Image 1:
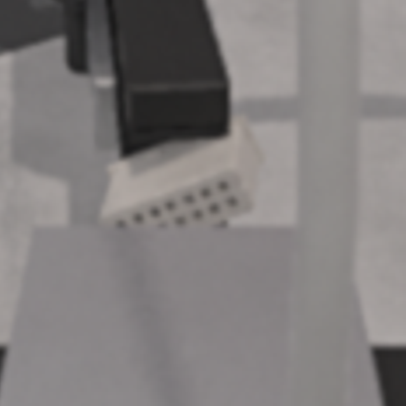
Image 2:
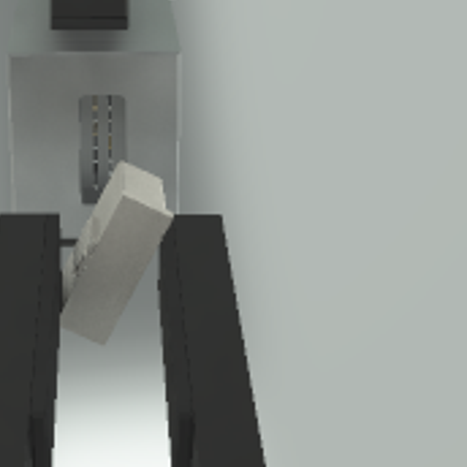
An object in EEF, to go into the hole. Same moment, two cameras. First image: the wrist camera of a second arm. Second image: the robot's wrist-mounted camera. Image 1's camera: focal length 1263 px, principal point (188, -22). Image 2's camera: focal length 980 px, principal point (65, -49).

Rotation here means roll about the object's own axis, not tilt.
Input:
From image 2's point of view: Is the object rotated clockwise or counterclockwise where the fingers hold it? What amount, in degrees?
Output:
26° clockwise
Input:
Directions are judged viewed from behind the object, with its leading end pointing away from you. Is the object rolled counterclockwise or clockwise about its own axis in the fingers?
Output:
Clockwise
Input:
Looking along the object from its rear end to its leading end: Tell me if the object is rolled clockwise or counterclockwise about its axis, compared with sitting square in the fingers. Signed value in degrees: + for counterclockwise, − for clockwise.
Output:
-26
